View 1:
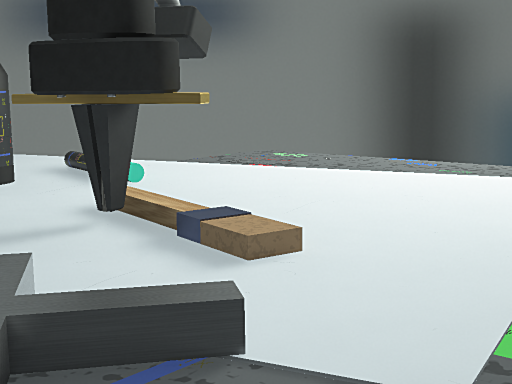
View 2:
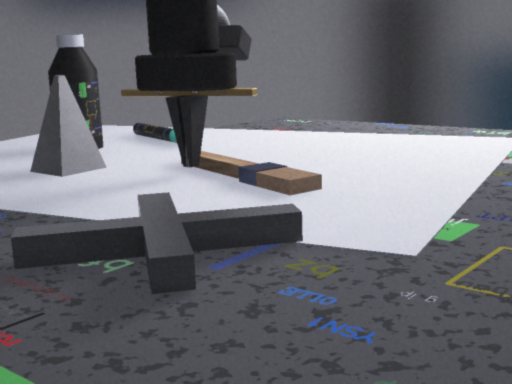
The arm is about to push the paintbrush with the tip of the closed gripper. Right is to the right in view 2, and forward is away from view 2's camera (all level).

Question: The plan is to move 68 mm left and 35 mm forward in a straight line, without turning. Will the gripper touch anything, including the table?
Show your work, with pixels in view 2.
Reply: Path of the gripper's tip: (191, 166) to (122, 162)
Height above the table: 8 mm to 8 mm
After 61 mm, the body of the gripper hits the steel pyramid at (73, 95).
Answer: Yes
